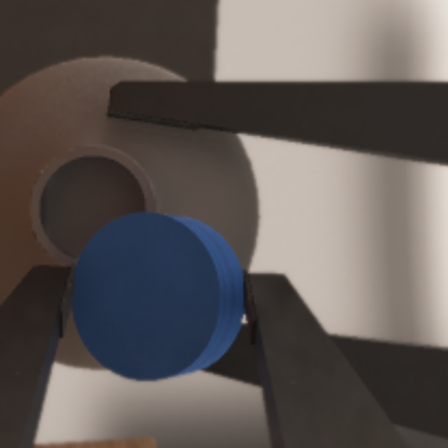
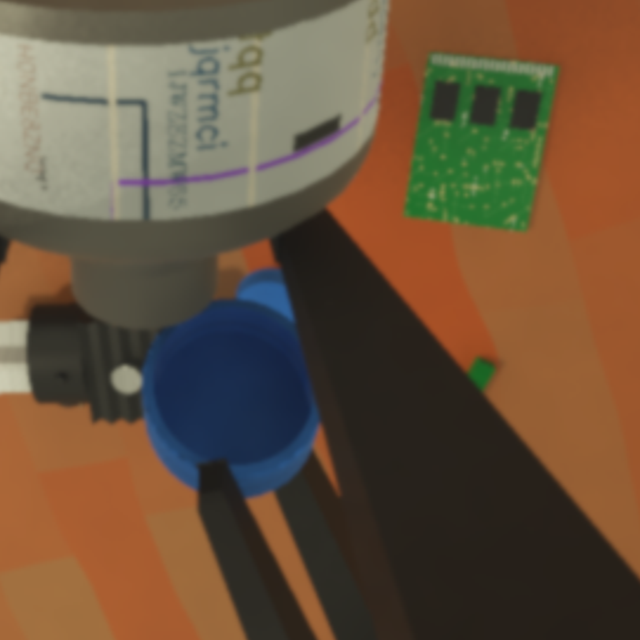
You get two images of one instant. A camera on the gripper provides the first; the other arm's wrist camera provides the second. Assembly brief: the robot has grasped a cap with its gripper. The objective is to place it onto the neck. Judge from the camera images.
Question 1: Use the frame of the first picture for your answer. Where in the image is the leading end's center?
(172, 294)

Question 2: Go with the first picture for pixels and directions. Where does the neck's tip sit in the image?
(92, 208)

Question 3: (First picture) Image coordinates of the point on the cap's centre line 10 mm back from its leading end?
(146, 295)

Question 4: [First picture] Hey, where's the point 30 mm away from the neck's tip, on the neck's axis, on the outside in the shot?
(78, 204)

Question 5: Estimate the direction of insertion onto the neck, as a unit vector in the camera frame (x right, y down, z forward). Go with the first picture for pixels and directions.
[0.00, 0.06, 1.00]

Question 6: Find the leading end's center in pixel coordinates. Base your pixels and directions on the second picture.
(233, 382)

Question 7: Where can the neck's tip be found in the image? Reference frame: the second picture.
(144, 282)

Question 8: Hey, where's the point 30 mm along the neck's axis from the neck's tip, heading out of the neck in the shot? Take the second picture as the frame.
(147, 420)

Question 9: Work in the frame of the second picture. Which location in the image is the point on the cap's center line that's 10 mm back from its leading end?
(230, 405)

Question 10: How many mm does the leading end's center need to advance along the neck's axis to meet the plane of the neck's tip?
6.1 mm

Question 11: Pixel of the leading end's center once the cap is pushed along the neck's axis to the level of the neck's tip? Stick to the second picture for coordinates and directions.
(234, 350)

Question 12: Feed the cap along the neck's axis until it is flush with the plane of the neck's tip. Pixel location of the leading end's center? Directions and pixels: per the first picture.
(172, 292)

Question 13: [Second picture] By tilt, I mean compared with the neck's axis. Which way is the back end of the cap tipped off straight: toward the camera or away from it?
The back end is tipped away from the camera.

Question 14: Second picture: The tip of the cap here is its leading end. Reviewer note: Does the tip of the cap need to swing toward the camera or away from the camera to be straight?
The tip needs to swing 26° away from the camera.

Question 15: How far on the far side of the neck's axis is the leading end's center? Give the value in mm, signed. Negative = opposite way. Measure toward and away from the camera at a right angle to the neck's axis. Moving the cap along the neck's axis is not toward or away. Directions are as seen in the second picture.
-15.8

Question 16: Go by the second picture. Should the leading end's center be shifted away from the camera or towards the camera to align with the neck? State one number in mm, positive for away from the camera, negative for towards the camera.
+15.8
